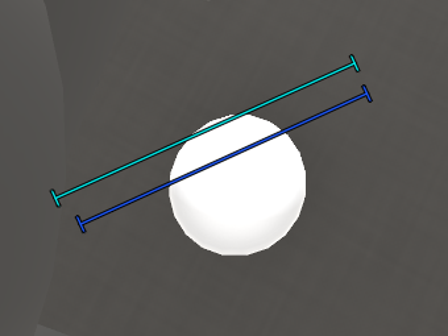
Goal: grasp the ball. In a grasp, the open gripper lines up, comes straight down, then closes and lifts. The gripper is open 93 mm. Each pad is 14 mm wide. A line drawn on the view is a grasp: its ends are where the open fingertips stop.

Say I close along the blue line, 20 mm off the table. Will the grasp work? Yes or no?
Yes
